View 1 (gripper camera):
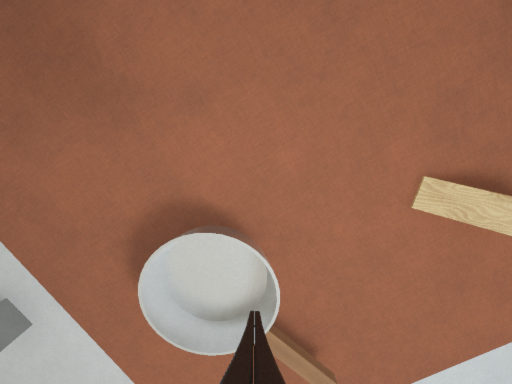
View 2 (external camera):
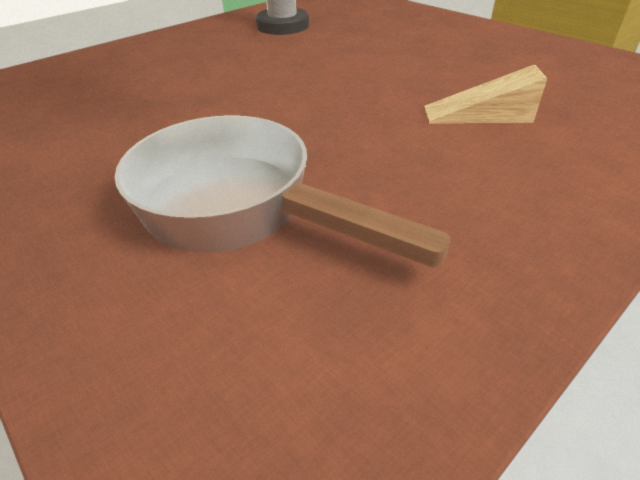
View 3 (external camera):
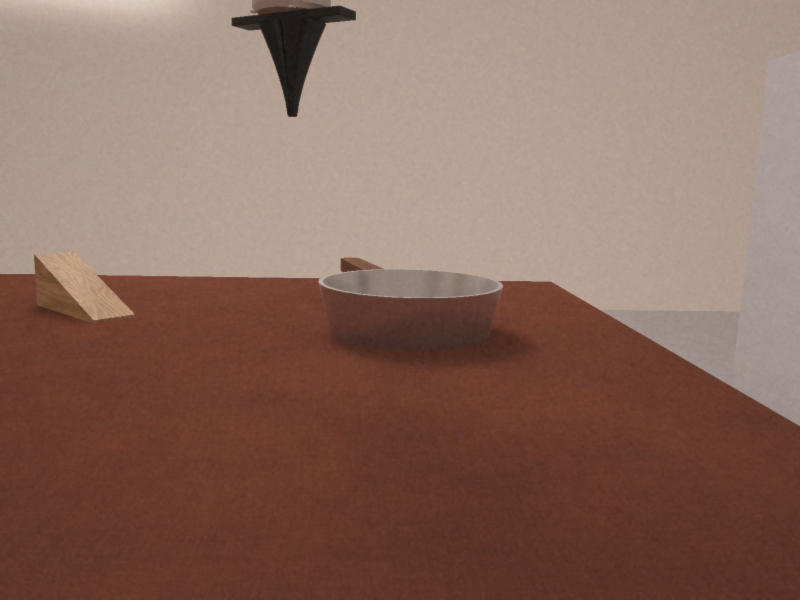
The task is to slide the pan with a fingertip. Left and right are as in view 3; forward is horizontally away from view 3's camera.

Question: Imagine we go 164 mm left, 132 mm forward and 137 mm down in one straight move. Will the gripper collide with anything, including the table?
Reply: No
